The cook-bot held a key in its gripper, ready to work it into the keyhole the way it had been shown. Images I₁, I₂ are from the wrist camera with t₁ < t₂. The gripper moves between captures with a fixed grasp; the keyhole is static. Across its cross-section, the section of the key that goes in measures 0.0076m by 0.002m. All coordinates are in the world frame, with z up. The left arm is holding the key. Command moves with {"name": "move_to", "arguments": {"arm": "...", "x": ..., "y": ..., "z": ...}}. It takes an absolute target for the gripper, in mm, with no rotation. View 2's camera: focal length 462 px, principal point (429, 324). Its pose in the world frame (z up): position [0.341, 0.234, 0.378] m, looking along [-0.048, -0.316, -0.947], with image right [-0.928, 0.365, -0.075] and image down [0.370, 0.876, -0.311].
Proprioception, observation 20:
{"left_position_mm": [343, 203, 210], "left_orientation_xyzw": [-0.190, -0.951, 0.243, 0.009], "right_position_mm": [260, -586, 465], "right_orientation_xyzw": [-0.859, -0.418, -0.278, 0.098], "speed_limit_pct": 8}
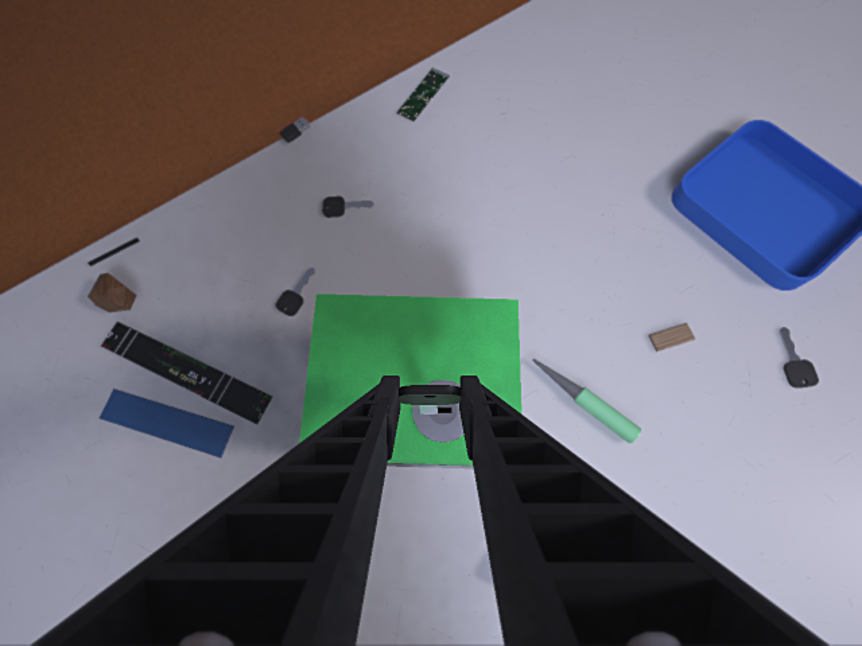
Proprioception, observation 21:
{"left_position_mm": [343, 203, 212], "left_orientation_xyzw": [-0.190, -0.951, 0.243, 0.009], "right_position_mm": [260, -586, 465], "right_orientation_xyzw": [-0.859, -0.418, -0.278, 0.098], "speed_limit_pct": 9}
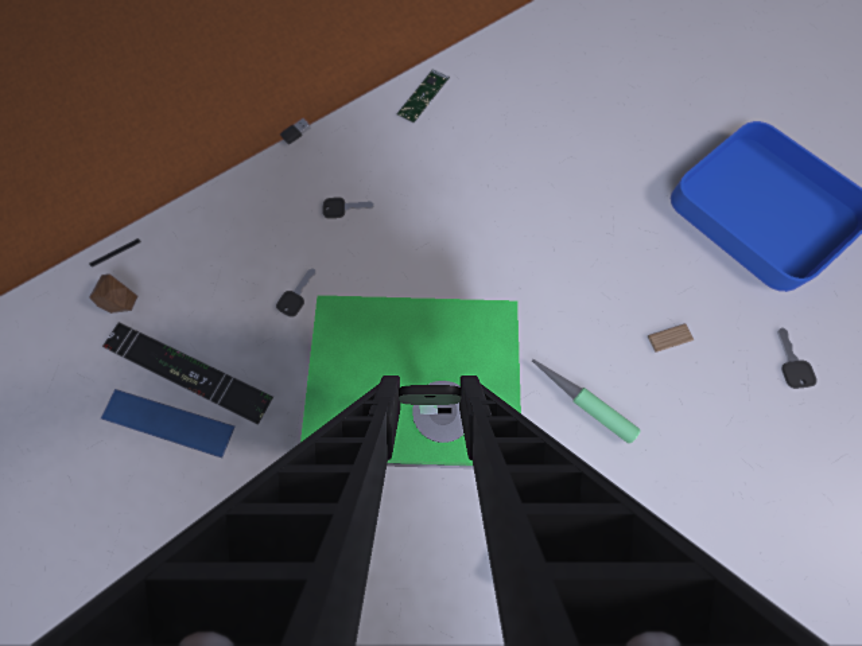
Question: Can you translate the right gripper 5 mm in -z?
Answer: {"name": "move_to", "arguments": {"arm": "right", "x": 260, "y": -586, "z": 460}}
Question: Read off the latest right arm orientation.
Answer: [-0.859, -0.418, -0.278, 0.098]
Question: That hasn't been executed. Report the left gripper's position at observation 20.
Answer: [343, 203, 210]
